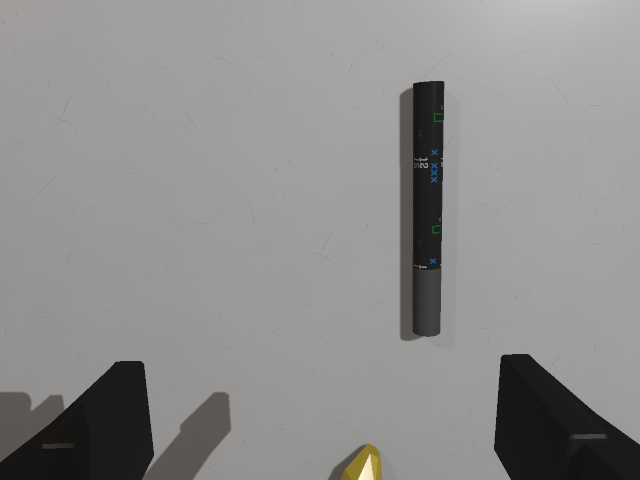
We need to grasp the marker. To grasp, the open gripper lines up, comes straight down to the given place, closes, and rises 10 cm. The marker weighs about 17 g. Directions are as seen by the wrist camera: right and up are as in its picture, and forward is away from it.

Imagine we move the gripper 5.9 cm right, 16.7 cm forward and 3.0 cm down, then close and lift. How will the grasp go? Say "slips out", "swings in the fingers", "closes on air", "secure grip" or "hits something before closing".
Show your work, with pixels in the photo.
Open fingertips: [352, 357] and [488, 354]
Their height above the table: 0.8 cm
Way in: clear.
Between the pads: nothing. They close 0.4 cm to the side of it.
Answer: closes on air
